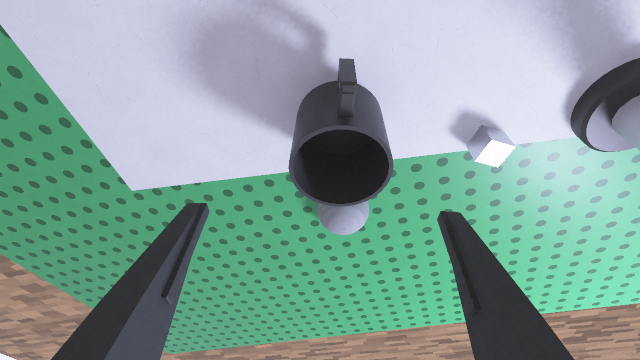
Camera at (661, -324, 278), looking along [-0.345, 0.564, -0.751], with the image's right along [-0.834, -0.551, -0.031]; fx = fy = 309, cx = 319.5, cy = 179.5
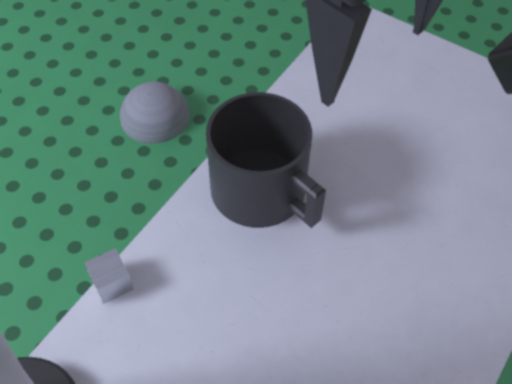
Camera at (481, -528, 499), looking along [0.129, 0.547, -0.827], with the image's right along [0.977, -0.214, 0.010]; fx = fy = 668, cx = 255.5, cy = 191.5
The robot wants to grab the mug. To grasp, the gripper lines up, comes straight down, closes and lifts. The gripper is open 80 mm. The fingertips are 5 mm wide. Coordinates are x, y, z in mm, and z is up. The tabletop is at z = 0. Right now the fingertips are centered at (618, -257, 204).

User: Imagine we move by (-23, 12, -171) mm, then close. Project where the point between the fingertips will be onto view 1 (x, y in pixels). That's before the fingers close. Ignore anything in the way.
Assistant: (343, 75)

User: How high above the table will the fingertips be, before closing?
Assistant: 33 mm

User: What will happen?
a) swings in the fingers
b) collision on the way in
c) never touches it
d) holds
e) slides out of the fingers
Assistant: d
